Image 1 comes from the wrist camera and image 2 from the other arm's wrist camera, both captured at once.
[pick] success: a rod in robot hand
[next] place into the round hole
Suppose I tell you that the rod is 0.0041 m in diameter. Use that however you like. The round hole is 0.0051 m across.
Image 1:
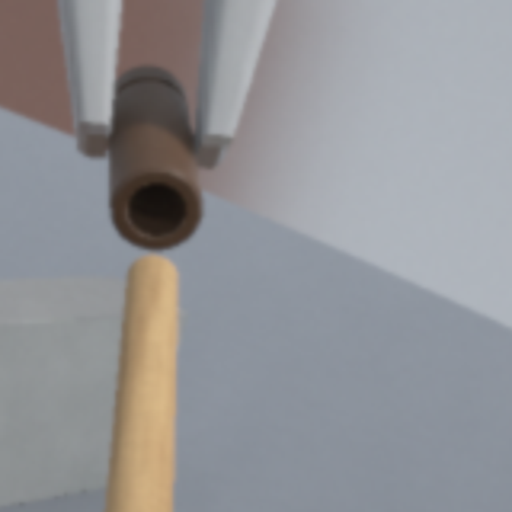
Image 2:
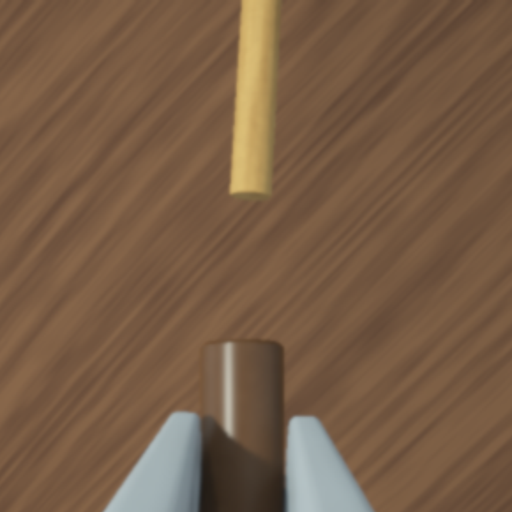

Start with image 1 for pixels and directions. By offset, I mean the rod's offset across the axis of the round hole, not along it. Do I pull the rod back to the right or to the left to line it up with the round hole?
right
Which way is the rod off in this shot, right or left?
It's off to the left.
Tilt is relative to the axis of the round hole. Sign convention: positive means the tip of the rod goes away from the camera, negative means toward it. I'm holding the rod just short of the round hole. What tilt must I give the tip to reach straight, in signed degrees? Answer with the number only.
-4
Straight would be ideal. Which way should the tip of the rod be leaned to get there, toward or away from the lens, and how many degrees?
Toward the lens, 4°
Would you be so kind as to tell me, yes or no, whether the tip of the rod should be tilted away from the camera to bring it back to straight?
No
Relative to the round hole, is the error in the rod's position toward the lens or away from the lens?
Toward the lens
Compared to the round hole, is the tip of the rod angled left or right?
Right.
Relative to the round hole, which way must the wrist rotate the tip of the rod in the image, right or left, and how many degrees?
Left, 3 degrees
